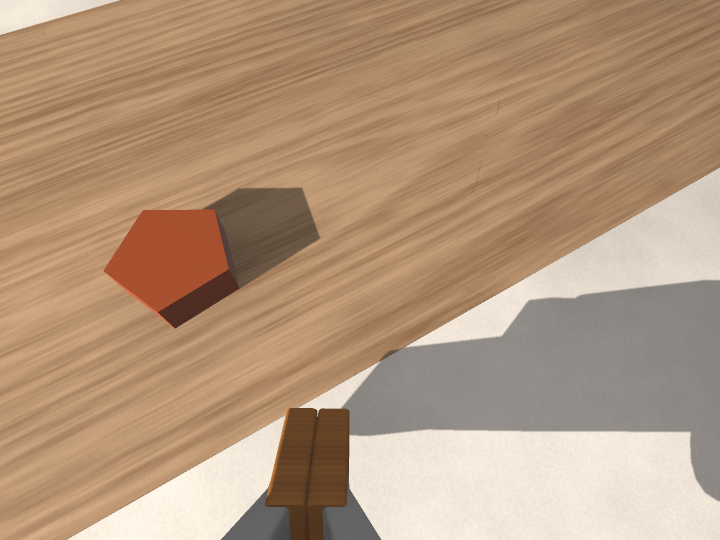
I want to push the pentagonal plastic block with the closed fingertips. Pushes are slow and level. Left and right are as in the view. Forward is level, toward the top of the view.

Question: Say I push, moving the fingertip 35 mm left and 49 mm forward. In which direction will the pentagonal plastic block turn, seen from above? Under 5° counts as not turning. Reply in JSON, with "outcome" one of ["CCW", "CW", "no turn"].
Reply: {"outcome": "CCW"}
